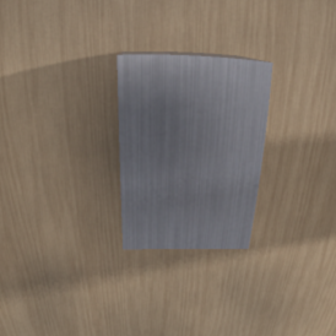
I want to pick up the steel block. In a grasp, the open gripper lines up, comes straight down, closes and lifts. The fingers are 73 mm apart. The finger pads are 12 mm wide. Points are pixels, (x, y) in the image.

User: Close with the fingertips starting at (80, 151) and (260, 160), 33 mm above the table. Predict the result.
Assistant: It's held firmly, and lifts cleanly.
